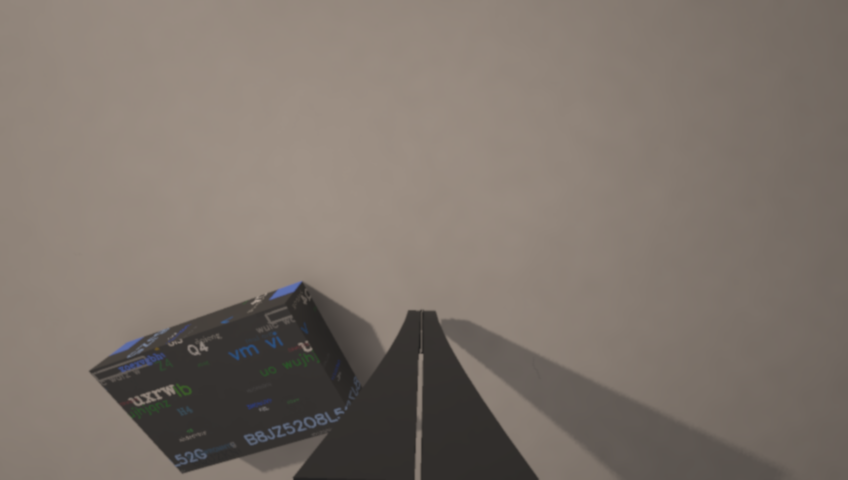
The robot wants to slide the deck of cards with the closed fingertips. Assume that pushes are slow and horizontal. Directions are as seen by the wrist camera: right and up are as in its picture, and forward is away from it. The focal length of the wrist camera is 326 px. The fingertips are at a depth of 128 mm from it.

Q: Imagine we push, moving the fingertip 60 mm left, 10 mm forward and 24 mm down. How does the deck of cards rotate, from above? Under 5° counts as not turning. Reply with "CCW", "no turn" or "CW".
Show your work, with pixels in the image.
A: The push goes from (421, 315) to (280, 368).
In the image, it goes mostly left.
The center of mass is at (238, 382).
The push's line passes through the center of mass.
Pushing left, through the center of mass, slides it with almost no turn.
Answer: no turn
